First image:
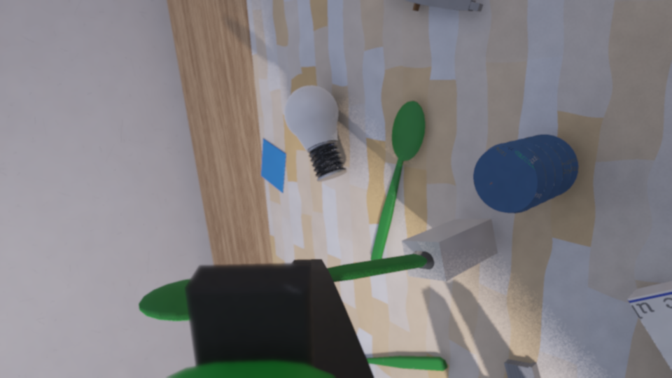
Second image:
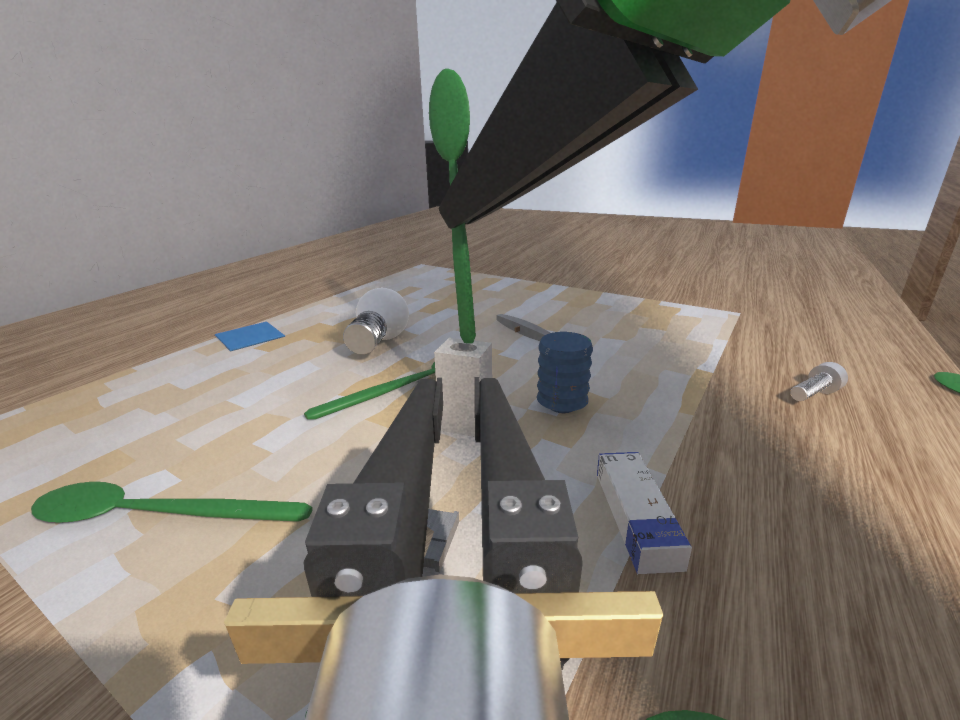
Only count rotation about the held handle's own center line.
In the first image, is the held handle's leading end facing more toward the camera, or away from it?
away
